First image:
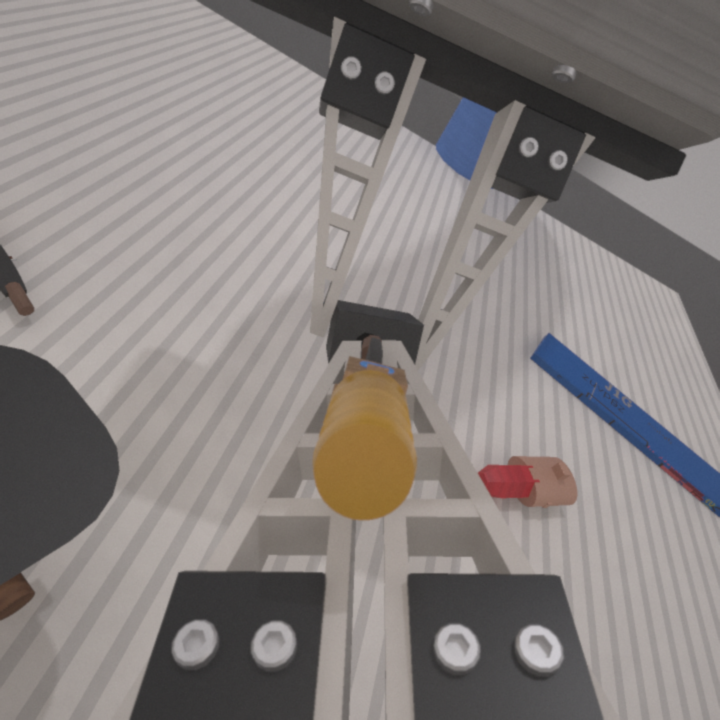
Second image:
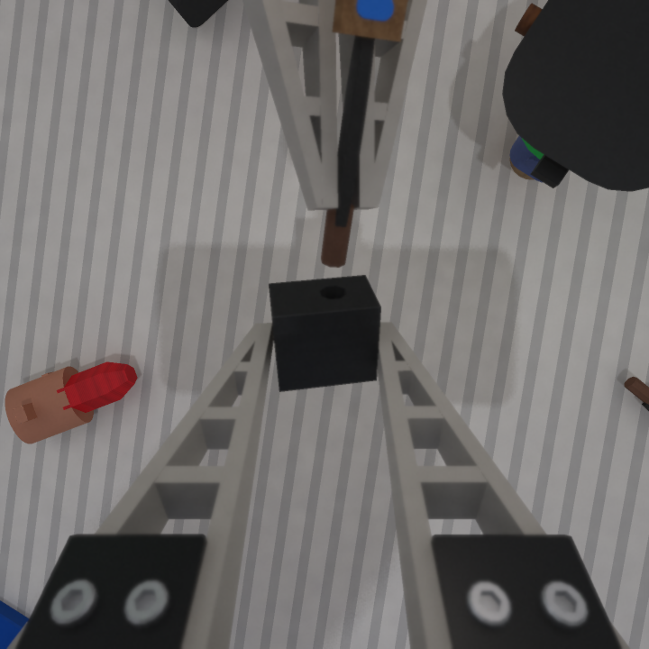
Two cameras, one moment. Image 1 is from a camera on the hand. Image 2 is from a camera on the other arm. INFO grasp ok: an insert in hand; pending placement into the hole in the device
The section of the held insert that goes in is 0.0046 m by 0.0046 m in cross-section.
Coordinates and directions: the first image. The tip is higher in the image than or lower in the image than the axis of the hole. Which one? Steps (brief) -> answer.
Tip at (372, 345), hole at (366, 343)
Gap along the axis ≈ 7.5 mm
Pushed straight in, it lands at (368, 338)
Its miss has a component of 5.1 px up in the image
Scale that way ≈ 4.07 px/mm
Offset = 5.1 / 4.07 = 1.3 mm
Final answer: Higher
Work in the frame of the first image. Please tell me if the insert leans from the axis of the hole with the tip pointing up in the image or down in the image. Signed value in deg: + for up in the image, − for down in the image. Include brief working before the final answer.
Tip at (372, 345)
50 mm back along its center line: (367, 419)
If it were straight, that would be at (419, 427)
The difference has a component of 8.9 px up in the image
At about 7.27 px/mm, that's 8.9 / 7.27 = 1.2 mm
Its tail end leans asin(1.2 / 50) = 1° that way, so its tip points down in the image
Final answer: -1
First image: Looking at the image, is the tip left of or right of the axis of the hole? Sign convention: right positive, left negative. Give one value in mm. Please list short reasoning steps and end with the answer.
Tip at (372, 345), hole at (366, 343)
Gap along the axis ≈ 7.5 mm
Pushed straight in, it lands at (368, 338)
Its miss has a component of 2.2 px right
Scale that way ≈ 4.13 px/mm
Offset = 2.2 / 4.13 = 0.5 mm
Final answer: 0.5
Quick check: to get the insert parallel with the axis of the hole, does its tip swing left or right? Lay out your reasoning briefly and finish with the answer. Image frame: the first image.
Tip at (372, 345)
50 mm back along its center line: (367, 419)
If it were straight, that would be at (419, 427)
The difference has a component of 51.7 px left
At about 7.66 px/mm, that's 51.7 / 7.66 = 6.7 mm
Its tail end leans asin(6.7 / 50) = 8° that way, so its tip points right
Final answer: Left
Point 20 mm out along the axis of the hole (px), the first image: (377, 364)
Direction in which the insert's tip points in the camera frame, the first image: [0.04, -0.22, 0.98]
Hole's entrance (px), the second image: (333, 292)
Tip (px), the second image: (332, 262)
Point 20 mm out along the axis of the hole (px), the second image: (332, 195)
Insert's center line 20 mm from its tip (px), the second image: (348, 154)
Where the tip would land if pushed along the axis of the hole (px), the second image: (333, 295)
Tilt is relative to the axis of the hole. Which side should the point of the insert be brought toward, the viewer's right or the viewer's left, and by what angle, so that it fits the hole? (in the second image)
The viewer's right, 8°
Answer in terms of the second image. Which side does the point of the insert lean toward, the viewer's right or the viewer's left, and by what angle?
The viewer's left, 8°
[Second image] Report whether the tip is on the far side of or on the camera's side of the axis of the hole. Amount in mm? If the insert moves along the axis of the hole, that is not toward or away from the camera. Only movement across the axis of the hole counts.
1.4 mm to the camera's side
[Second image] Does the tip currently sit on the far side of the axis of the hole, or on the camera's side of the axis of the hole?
Camera's side
